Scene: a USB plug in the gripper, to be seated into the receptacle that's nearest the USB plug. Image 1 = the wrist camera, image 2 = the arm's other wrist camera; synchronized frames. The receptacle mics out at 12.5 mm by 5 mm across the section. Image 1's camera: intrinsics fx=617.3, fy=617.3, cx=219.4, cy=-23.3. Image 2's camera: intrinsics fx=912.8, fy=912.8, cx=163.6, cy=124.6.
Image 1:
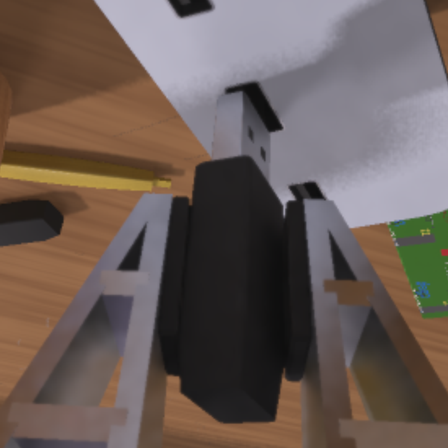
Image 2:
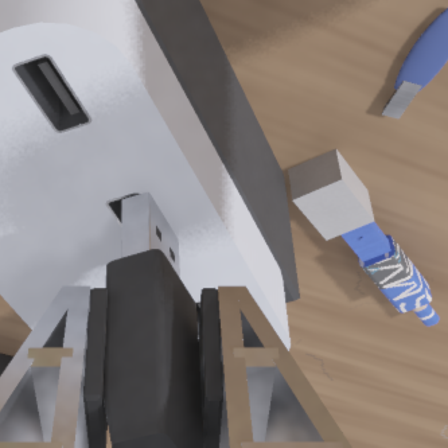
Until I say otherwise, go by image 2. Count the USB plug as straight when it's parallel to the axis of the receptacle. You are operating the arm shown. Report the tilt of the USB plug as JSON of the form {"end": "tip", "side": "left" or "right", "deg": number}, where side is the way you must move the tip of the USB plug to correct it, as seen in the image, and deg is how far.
{"end": "tip", "side": "right", "deg": 2}
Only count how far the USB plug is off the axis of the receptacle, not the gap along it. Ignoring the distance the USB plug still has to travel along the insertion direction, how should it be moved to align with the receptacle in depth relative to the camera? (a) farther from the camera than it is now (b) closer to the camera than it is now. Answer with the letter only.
a
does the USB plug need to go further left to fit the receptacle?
yes
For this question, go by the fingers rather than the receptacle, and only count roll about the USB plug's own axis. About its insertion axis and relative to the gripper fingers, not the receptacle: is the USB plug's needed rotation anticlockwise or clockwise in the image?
clockwise
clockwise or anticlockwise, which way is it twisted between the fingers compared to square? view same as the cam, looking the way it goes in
anticlockwise
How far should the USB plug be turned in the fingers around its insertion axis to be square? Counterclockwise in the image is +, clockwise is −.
-22°
